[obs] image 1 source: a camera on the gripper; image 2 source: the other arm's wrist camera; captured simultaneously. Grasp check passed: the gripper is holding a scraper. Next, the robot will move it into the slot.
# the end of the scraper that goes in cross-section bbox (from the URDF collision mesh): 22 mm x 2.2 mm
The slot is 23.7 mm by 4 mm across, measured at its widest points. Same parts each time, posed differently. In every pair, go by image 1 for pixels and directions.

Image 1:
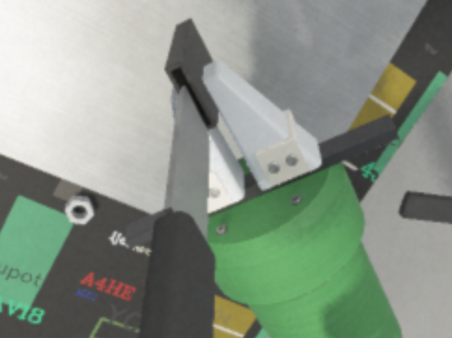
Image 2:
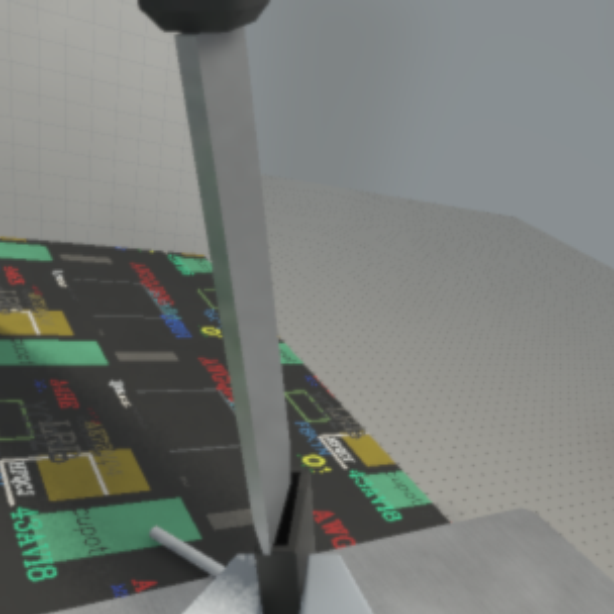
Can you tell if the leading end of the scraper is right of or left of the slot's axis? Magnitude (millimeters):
1.9 mm right

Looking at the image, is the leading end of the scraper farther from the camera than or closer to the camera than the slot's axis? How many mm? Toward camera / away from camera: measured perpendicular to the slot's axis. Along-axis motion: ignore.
3.7 mm farther

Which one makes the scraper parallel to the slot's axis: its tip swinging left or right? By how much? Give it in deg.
2° right

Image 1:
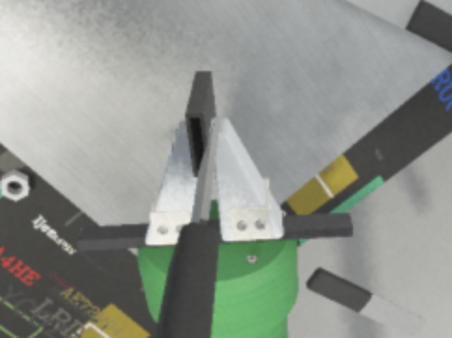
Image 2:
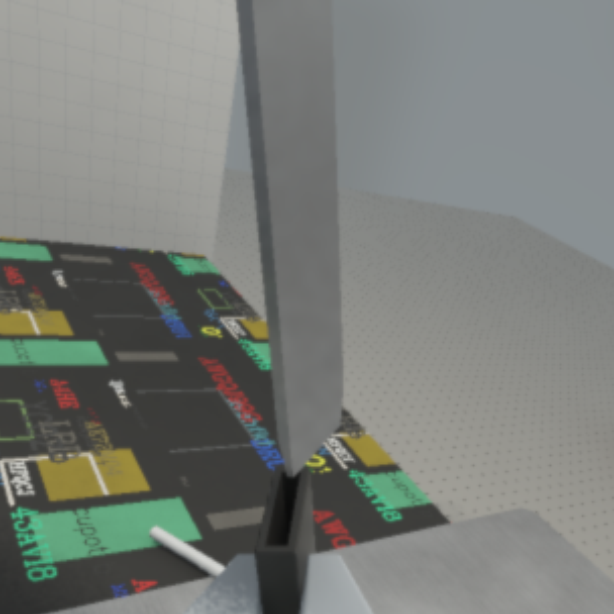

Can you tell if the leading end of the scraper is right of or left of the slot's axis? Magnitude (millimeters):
4.0 mm right

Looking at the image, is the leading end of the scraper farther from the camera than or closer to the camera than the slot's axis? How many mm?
7.5 mm closer

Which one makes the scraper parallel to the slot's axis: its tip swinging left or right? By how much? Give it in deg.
0°

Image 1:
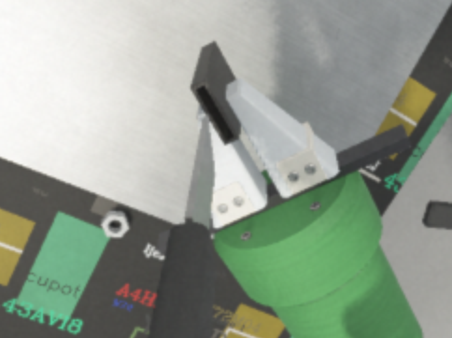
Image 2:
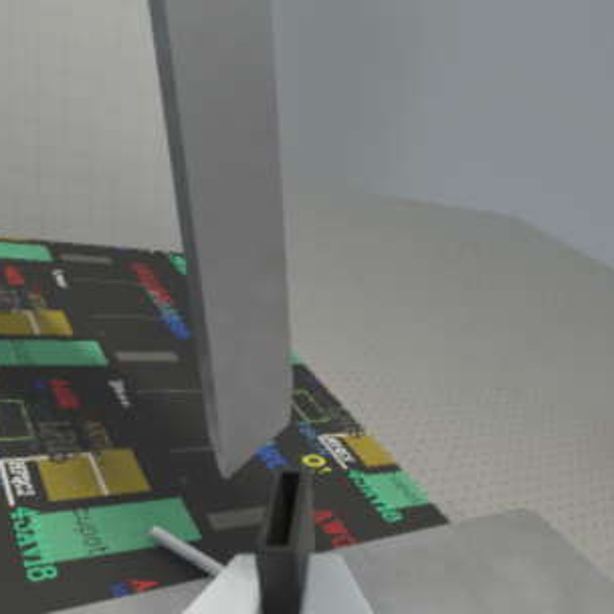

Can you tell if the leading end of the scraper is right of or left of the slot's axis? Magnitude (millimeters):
0.3 mm left

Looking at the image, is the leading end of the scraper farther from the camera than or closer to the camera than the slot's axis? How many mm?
4.4 mm farther

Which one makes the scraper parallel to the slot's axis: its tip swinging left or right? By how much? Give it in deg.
1° right

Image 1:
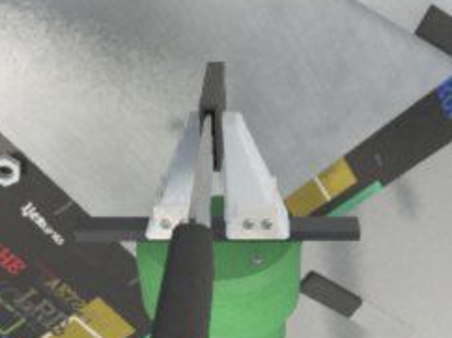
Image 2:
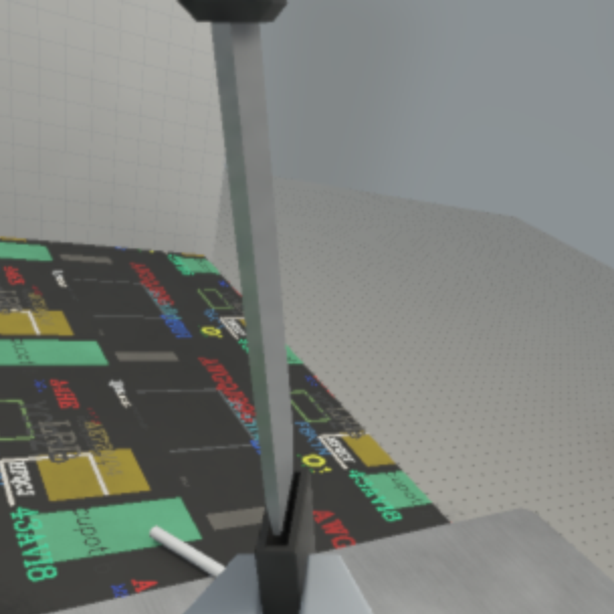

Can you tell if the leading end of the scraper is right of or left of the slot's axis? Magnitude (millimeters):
0.0 mm

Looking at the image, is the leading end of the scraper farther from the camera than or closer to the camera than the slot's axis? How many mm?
0.0 mm

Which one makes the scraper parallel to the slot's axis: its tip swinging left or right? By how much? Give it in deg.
0°

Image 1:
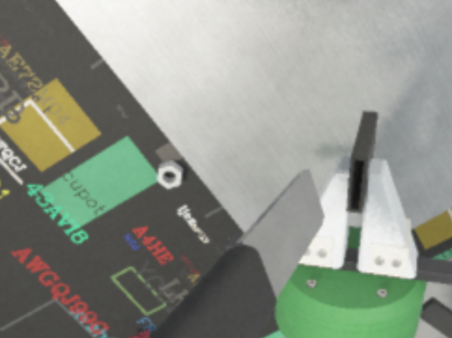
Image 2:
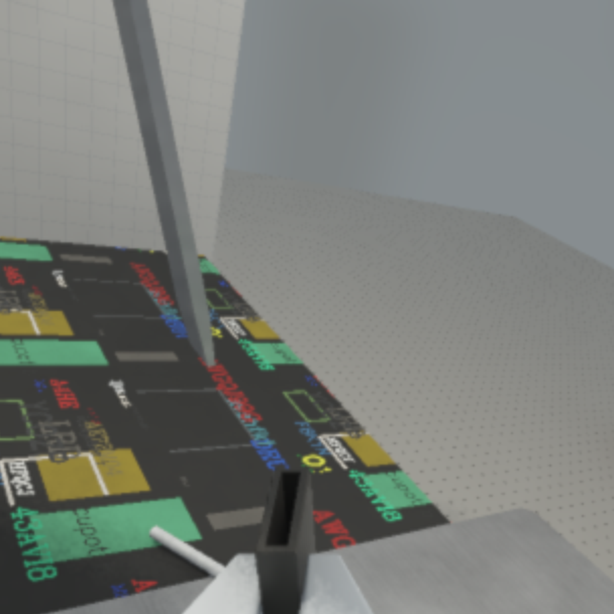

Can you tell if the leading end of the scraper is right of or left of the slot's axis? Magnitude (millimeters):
15.0 mm left

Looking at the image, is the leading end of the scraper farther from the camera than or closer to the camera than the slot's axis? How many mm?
7.0 mm closer

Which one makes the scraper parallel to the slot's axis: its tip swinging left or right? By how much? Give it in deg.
7° left
